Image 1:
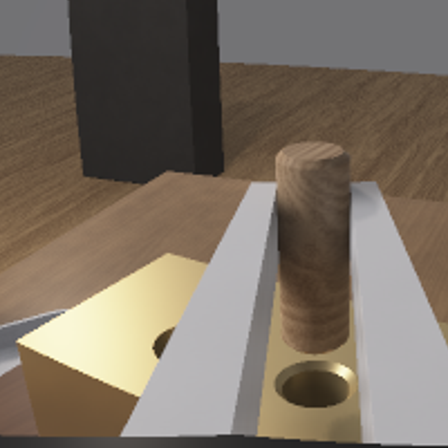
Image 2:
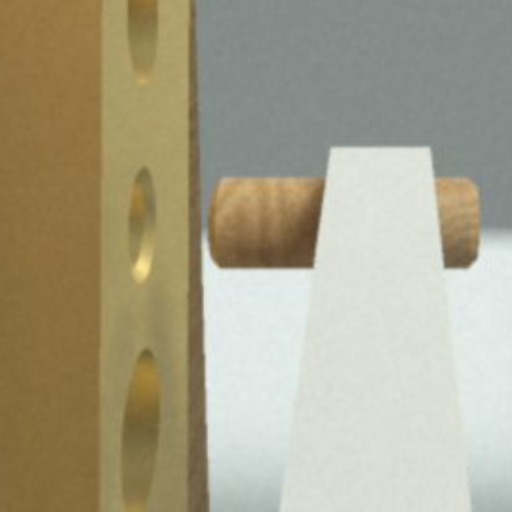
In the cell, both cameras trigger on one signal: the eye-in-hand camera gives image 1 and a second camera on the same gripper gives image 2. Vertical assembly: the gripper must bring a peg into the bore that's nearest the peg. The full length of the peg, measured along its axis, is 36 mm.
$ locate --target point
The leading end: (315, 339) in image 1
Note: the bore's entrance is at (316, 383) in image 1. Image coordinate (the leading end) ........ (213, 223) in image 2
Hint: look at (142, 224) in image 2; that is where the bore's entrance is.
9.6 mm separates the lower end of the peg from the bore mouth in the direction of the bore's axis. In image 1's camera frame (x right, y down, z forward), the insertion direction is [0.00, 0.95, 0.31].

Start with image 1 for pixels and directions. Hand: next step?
It's lined up and straight, so slide it straight in.
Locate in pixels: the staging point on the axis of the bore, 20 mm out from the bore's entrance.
(314, 289)
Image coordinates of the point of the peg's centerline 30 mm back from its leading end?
(313, 183)
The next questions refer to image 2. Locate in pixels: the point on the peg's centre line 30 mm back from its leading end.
(435, 223)
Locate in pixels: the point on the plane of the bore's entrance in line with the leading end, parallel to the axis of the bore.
(142, 223)
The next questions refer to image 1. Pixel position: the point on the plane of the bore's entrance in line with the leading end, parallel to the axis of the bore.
(316, 382)
